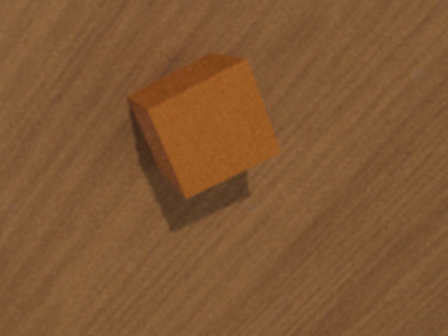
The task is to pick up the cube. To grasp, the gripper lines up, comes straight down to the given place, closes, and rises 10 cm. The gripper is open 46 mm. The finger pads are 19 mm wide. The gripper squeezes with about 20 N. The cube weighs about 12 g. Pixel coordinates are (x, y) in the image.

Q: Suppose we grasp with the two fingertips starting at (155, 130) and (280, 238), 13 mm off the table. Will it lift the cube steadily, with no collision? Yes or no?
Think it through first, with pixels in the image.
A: Way in: a finger hits the cube at (189, 112).
Answer: No
